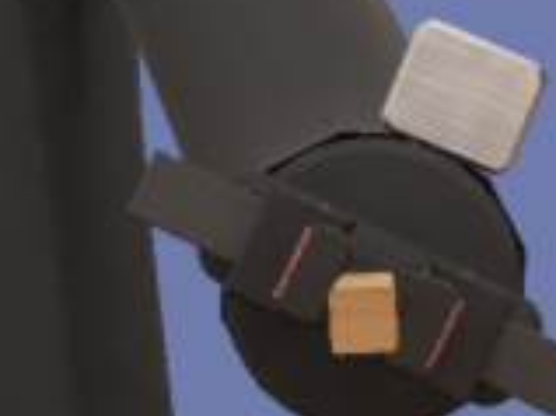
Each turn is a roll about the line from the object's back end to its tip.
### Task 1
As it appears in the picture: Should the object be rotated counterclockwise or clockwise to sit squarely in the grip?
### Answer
clockwise
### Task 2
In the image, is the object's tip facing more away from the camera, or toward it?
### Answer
toward
